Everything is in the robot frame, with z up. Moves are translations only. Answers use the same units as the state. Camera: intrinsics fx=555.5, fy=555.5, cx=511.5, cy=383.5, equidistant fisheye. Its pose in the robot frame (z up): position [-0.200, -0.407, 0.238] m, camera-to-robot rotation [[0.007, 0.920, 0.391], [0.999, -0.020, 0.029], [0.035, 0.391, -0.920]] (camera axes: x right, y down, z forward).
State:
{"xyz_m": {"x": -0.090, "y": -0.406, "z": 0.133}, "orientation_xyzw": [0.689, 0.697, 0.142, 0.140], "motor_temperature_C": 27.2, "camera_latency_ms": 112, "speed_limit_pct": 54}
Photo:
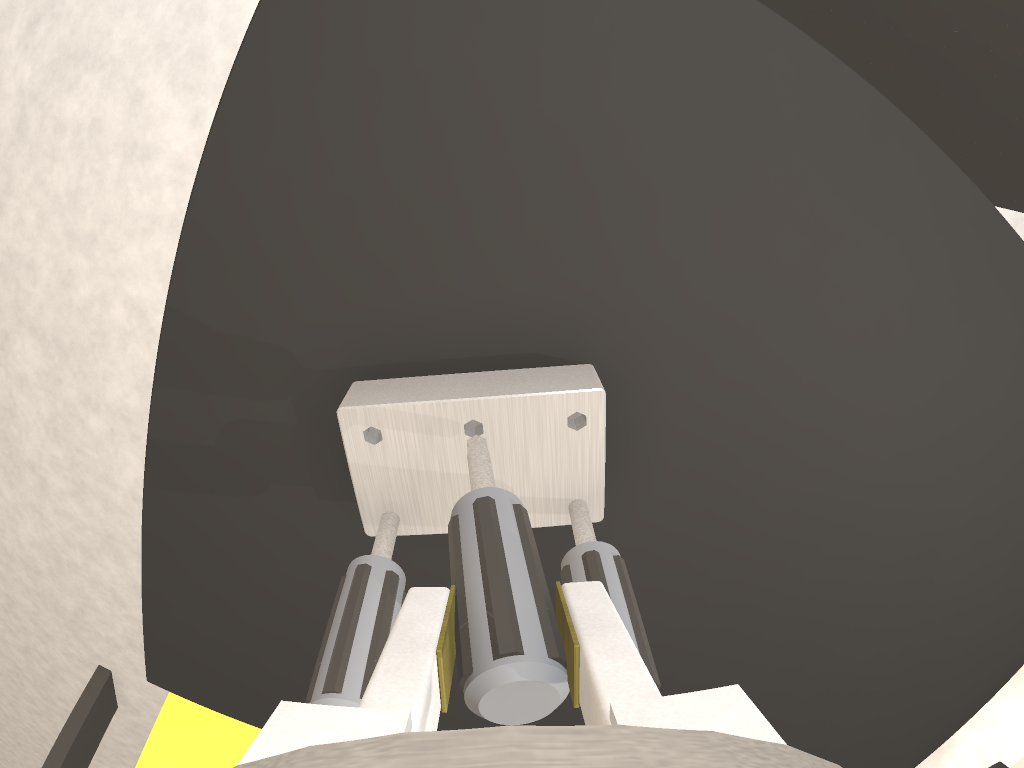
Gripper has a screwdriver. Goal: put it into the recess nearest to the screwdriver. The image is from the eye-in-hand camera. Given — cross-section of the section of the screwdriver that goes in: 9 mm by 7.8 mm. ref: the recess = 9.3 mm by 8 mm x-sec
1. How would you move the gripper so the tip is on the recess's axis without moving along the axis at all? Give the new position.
{"x": -0.091, "y": -0.407, "z": 0.133}
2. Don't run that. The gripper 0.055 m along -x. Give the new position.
{"x": -0.145, "y": -0.406, "z": 0.133}
